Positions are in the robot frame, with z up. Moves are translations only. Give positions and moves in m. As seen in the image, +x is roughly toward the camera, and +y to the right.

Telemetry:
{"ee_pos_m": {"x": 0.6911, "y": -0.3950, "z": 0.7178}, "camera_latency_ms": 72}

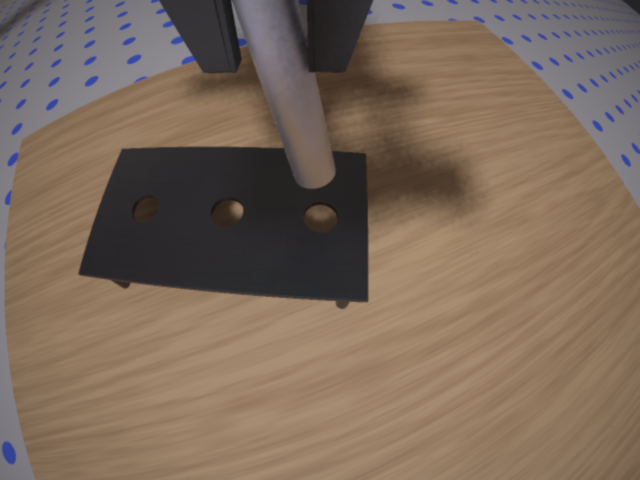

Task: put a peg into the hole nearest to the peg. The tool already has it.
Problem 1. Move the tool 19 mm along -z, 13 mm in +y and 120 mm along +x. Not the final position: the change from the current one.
{"x": 0.1200, "y": 0.0130, "z": -0.0190}
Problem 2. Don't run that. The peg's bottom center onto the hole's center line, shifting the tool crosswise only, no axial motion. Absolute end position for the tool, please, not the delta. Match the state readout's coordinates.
{"x": 0.6912, "y": -0.3928, "z": 0.7178}
